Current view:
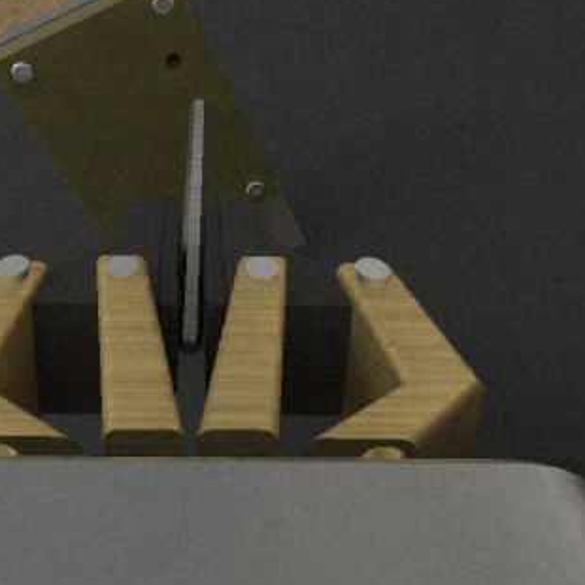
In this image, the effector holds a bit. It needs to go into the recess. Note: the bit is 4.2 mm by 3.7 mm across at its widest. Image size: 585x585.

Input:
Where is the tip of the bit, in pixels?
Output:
x=199, y=104

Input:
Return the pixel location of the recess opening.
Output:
x=173, y=61

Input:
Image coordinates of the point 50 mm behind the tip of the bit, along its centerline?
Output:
x=190, y=315

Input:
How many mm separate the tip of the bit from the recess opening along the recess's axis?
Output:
8.8 mm

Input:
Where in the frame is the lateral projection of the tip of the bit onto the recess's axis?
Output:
x=177, y=75

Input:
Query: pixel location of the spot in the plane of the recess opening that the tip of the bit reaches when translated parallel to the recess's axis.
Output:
x=194, y=89

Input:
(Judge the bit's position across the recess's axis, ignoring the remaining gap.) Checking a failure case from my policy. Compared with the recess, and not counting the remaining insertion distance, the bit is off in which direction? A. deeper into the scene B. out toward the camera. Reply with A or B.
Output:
A

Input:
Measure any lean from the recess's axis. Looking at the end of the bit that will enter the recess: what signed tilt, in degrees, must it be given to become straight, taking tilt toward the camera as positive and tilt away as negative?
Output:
-15°

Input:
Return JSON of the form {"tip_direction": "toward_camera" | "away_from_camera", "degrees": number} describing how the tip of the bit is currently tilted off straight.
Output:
{"tip_direction": "toward_camera", "degrees": 15}

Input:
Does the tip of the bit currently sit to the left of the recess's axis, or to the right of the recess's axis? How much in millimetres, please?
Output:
right, 2.7 mm

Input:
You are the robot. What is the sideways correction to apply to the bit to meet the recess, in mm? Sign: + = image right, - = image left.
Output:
-2.7 mm

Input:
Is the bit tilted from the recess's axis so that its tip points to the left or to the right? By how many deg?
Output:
right, 14 deg

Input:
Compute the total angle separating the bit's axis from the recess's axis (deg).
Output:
21 deg
